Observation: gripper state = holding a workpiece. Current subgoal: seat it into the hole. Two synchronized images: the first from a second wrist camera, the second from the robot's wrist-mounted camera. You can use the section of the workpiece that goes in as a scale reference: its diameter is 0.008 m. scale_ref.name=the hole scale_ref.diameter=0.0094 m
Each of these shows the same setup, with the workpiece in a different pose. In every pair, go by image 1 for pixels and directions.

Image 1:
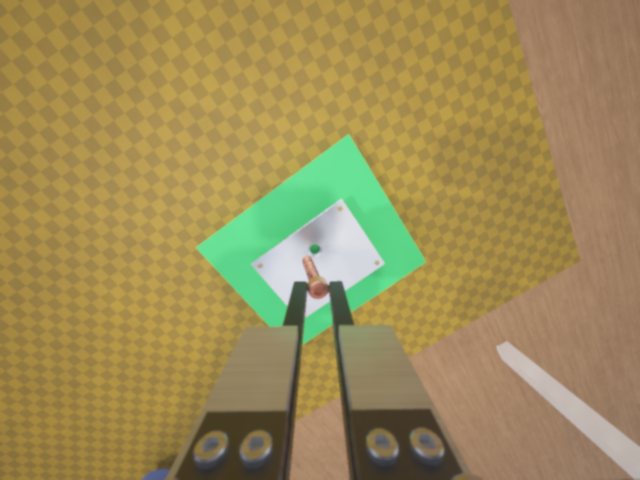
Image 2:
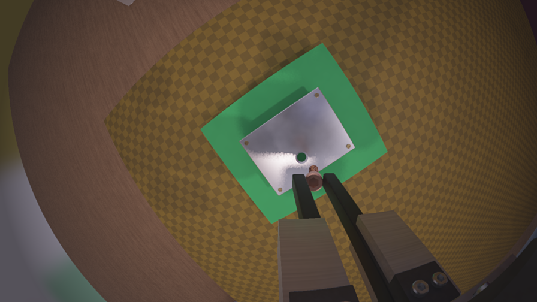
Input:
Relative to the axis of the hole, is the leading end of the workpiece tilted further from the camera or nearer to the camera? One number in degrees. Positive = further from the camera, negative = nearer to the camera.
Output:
-7
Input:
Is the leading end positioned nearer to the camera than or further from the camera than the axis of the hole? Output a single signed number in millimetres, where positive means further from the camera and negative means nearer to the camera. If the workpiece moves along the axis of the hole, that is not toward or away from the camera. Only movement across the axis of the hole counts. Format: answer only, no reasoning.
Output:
-3.2
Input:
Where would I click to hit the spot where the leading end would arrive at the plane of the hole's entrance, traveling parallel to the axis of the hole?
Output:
(305, 247)
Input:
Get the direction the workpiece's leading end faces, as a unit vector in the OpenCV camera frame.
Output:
[-0.22, -0.36, 0.91]
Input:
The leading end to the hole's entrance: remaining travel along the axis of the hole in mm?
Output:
Can't tell exactly from this far: about 14 to 35 mm. A closer look would settle it.

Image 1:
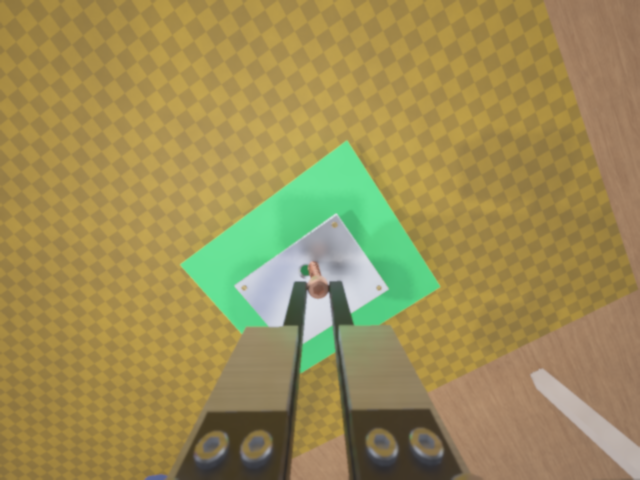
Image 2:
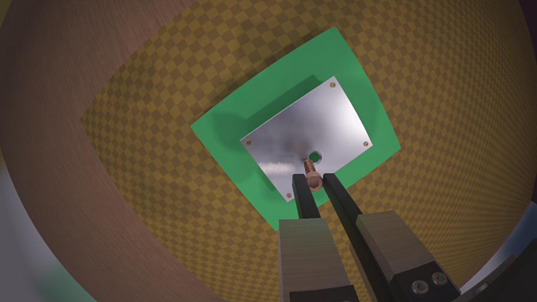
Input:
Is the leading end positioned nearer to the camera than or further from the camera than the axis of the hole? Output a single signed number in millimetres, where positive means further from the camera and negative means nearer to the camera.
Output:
-4.8
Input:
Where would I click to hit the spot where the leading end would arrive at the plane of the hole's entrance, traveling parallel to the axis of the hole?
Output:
(313, 265)
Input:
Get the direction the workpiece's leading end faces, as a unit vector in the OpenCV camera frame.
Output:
[-0.10, -0.23, 0.97]
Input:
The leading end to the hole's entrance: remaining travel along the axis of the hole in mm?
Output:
1.0 mm
